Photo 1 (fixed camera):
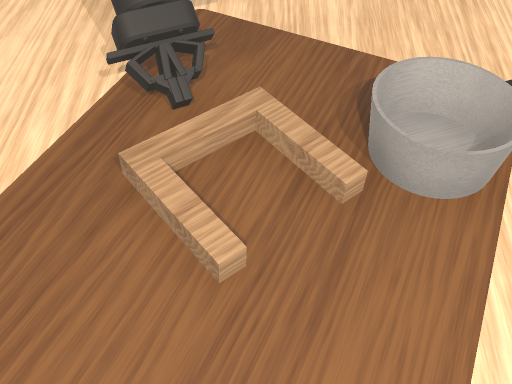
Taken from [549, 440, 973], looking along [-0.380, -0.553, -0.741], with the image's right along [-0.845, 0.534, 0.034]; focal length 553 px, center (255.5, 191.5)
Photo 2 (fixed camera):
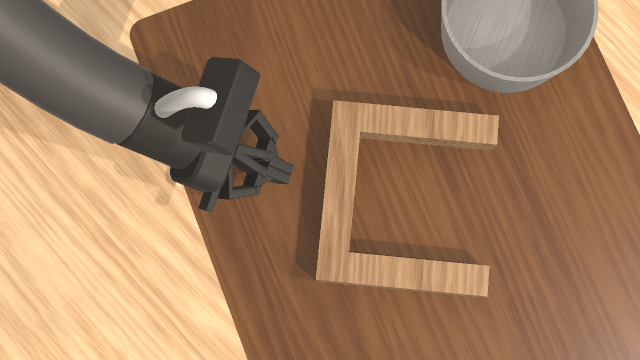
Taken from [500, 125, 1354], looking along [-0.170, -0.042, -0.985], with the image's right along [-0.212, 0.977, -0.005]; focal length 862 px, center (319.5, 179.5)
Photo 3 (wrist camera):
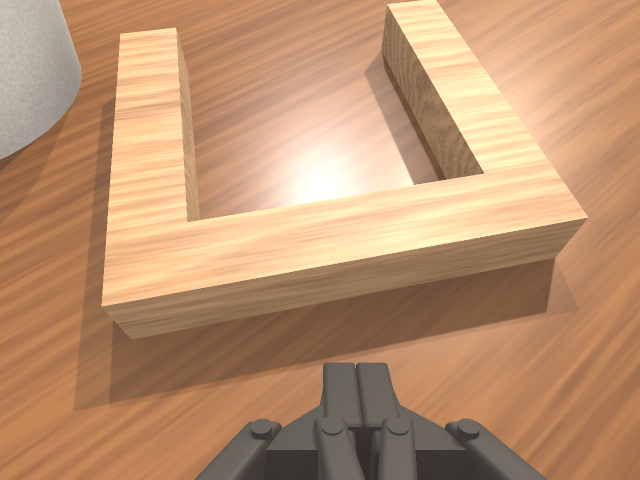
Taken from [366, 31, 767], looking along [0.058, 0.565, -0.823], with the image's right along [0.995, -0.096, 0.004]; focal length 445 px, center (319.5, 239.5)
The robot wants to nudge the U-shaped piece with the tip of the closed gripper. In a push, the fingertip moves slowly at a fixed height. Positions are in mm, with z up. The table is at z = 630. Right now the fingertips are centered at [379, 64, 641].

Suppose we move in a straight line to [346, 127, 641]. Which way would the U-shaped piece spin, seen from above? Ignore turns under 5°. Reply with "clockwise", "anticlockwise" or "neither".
clockwise
